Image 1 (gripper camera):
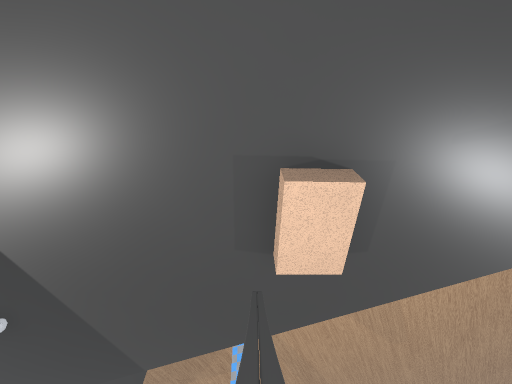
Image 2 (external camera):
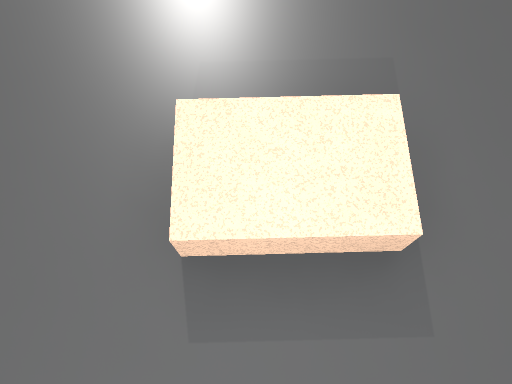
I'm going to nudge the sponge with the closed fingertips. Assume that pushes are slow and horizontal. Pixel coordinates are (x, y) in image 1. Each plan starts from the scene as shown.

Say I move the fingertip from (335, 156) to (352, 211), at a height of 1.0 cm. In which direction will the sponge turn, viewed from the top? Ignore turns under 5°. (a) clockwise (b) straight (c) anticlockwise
a

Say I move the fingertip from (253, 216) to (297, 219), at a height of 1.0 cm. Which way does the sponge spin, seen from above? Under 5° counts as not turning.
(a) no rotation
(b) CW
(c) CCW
a

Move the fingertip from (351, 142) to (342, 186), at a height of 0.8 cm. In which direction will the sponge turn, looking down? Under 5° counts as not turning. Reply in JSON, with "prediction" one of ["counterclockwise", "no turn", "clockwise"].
{"prediction": "clockwise"}

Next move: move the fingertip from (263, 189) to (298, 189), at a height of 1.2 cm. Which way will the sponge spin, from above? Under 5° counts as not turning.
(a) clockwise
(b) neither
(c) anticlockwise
a

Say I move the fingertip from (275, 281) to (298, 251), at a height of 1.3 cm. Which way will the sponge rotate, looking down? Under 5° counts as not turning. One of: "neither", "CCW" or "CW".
neither

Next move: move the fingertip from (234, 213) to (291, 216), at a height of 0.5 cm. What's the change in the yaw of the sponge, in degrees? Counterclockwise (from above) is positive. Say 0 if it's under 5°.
0
